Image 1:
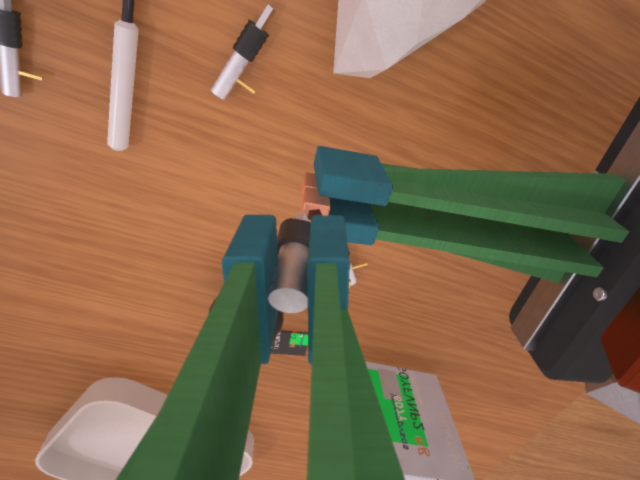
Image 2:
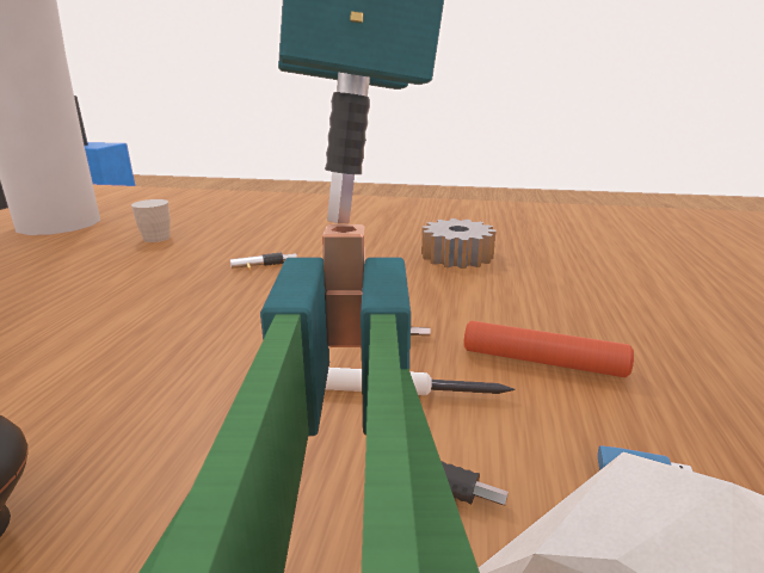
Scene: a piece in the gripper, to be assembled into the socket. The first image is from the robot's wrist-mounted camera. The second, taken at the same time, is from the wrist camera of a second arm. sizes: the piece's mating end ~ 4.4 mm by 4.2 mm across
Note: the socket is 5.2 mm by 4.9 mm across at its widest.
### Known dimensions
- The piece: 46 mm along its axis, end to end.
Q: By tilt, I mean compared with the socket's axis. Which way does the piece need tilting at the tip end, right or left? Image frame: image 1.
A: Left
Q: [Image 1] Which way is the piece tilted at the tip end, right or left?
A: Right
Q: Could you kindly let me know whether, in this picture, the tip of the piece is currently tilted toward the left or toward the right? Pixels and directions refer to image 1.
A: The tip is tilted toward the right.
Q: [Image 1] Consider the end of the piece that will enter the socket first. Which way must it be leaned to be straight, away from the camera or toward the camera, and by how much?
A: Toward the camera, 8°
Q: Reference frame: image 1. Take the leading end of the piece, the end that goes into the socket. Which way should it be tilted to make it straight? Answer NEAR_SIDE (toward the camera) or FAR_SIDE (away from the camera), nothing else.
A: NEAR_SIDE
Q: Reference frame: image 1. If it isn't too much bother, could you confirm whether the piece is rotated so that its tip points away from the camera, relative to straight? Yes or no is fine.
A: Yes
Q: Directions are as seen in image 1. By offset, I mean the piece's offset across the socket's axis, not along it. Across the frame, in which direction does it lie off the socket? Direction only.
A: left
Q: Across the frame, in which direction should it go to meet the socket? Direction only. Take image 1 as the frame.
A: right
